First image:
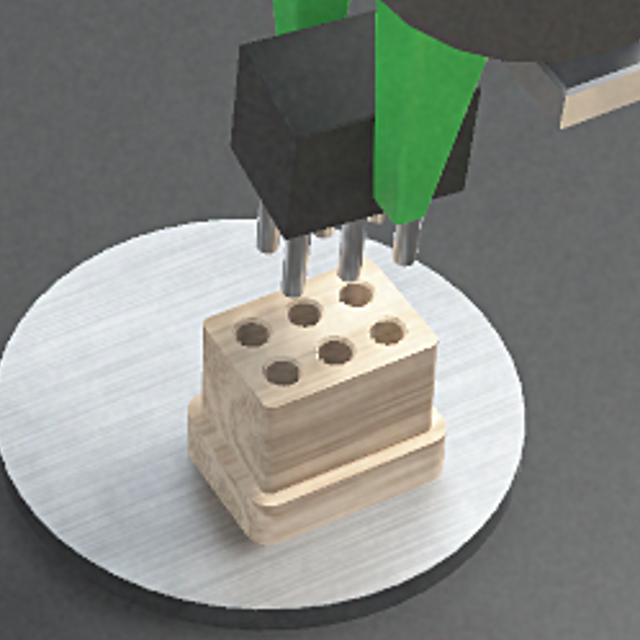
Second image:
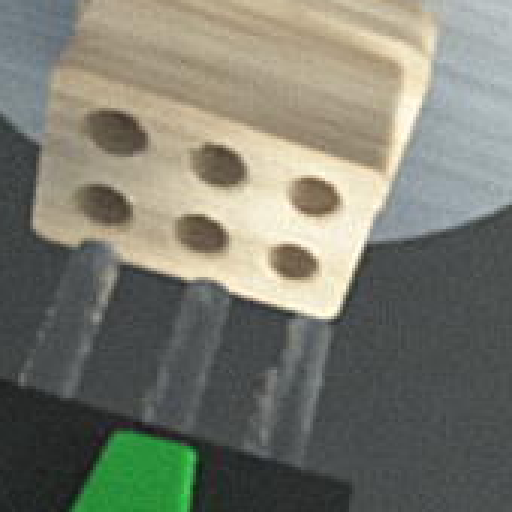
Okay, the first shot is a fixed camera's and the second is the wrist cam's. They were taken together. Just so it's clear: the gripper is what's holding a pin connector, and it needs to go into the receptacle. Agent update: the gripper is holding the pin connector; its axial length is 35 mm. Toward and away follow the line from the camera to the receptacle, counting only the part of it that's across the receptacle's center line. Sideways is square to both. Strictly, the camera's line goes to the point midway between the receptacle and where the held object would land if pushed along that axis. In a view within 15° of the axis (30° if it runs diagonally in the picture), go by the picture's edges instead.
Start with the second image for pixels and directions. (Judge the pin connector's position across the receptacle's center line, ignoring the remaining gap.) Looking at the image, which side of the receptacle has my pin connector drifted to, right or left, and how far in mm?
Right, 2.0 mm
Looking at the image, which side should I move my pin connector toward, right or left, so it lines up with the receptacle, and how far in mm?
Left, 2.0 mm
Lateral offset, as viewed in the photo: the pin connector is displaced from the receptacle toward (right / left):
Right
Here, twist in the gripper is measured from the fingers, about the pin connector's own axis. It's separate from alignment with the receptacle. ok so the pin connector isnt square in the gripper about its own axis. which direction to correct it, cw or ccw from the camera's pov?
ccw
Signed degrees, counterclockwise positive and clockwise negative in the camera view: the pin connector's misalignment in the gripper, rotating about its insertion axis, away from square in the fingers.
-6°
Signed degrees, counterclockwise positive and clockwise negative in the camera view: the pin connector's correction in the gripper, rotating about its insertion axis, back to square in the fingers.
6°
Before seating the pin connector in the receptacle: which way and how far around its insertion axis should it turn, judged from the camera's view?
counterclockwise 6°
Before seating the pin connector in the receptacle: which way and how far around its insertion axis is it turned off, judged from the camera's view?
clockwise 6°
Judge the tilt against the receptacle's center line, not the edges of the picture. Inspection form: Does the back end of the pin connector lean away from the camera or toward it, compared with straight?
The back end leans 6° away from the camera.
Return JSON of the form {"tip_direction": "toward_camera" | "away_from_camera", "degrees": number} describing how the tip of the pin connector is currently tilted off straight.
{"tip_direction": "toward_camera", "degrees": 6}
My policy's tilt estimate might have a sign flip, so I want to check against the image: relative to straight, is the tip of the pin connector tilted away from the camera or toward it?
The tip is tilted toward the camera.
